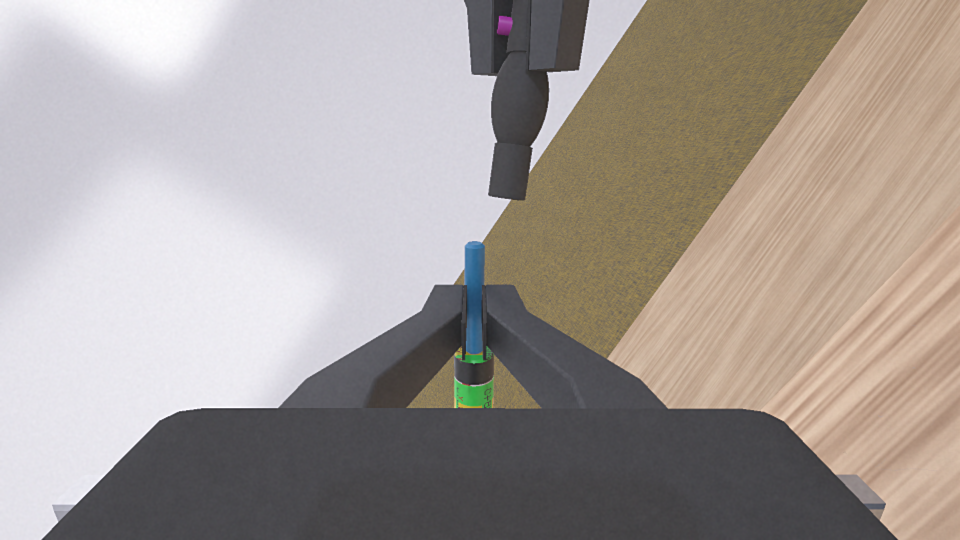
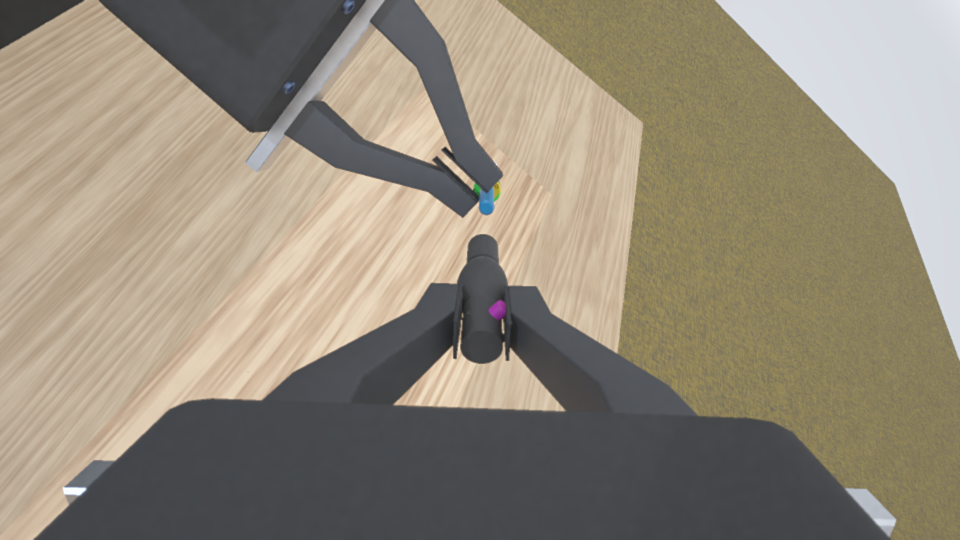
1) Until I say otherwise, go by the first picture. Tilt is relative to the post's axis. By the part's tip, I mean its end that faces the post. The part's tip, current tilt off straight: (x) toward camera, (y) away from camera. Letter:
x
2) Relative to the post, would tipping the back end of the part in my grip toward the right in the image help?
No
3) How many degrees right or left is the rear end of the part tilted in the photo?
7° right.
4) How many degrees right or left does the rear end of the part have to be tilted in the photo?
7° left.
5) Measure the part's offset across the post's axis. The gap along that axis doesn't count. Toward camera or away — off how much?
7 mm away from the camera.
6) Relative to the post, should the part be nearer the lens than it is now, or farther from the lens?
Nearer
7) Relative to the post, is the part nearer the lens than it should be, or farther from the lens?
Farther
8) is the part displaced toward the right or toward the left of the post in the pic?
toward the right
